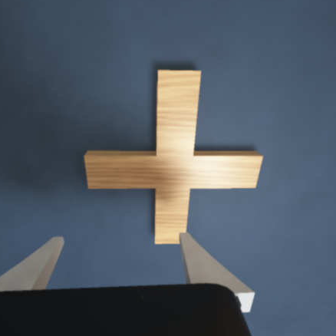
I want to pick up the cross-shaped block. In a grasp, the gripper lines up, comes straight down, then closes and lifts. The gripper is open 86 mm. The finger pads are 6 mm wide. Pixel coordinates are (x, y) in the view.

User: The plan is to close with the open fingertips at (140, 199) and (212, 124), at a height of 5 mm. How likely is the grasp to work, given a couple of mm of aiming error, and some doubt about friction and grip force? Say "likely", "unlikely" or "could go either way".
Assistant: likely
